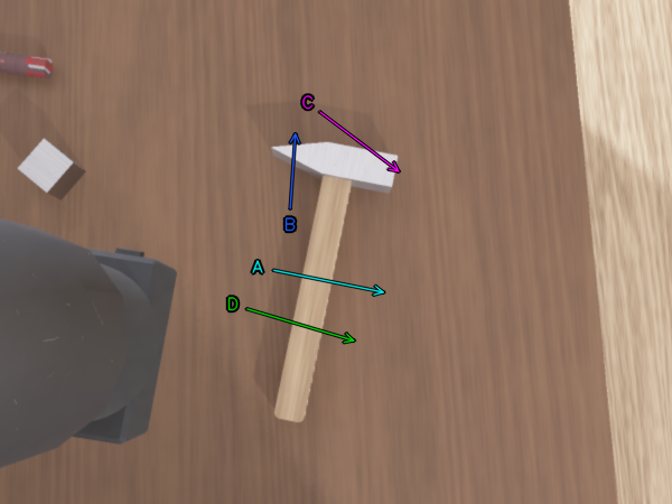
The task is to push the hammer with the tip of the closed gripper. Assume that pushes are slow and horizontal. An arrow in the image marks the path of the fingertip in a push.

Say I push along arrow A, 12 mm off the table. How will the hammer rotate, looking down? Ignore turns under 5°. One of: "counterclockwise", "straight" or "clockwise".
counterclockwise
